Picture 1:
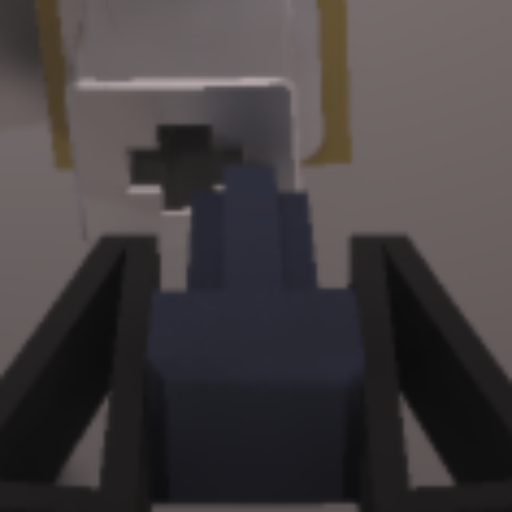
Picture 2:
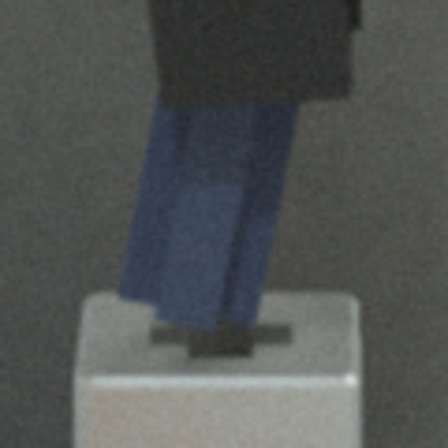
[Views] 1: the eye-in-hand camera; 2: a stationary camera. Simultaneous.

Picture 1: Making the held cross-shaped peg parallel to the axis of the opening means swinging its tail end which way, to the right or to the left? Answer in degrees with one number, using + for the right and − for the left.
-0.2

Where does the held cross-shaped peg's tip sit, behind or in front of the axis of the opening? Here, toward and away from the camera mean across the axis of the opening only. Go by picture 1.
Behind

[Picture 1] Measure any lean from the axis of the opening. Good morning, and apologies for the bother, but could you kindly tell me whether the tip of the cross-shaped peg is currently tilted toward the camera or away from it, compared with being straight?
Away

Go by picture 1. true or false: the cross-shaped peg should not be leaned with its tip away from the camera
true

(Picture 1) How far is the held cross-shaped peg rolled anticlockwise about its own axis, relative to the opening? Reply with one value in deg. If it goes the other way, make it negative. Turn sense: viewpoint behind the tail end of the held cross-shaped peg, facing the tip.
-2.7

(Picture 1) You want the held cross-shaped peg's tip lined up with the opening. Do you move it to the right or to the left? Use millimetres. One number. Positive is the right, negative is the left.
-4.5
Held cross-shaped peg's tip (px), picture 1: (250, 211)
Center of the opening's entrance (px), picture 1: (186, 169)
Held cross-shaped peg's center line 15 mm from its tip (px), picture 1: (252, 316)
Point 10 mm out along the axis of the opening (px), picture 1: (180, 253)
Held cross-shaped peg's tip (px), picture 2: (188, 302)
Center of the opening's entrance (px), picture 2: (219, 334)
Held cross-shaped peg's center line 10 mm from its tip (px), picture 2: (222, 132)
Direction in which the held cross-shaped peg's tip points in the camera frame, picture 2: [-0.20, 0.97, 0.13]
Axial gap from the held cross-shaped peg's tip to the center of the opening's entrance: 3.3 mm
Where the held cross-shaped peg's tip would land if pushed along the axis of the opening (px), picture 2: (188, 359)
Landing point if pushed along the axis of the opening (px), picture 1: (250, 185)
